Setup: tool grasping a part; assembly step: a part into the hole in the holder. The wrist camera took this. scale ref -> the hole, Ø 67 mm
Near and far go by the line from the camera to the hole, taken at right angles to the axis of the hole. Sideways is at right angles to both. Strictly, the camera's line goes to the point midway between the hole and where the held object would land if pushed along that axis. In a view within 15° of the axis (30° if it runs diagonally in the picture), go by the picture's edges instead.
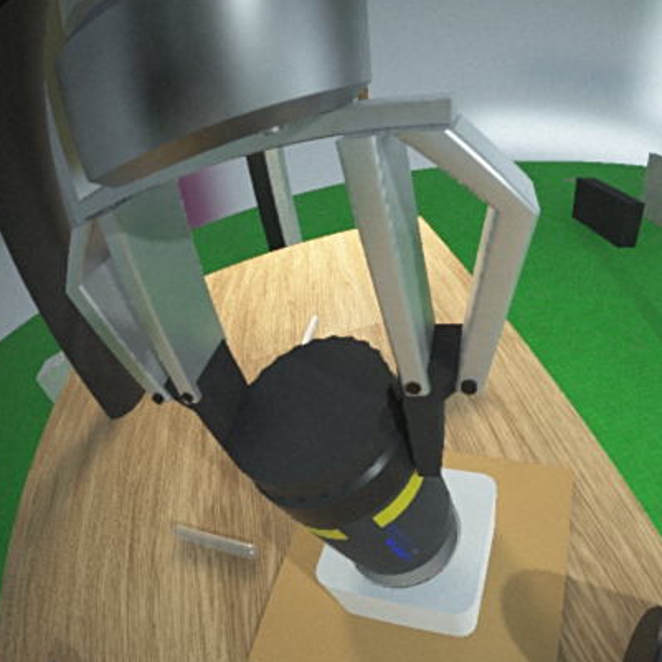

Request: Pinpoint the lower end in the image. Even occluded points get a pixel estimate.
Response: (394, 517)
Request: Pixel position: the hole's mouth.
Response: (399, 530)
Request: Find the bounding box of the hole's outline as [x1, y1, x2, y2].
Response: [344, 482, 457, 584]
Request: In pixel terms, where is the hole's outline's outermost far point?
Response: (384, 485)
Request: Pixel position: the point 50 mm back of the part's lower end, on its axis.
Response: (360, 475)
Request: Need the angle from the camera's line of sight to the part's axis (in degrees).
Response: 28°
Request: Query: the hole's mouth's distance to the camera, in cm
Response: 24.2 cm
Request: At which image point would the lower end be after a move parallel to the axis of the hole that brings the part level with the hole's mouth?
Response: (399, 530)
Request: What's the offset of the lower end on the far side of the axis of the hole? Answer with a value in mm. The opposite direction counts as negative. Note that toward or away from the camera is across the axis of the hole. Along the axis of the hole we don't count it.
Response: -0.3
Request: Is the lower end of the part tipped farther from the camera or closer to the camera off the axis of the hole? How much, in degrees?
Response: Farther, 5°
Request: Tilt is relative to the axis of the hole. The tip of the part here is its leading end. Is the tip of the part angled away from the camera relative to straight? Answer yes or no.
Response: yes
